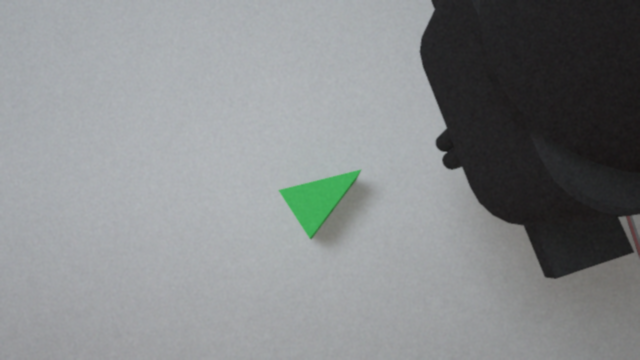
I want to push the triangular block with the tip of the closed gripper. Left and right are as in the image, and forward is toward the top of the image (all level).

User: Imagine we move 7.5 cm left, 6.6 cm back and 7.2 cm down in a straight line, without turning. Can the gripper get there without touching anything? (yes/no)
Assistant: yes
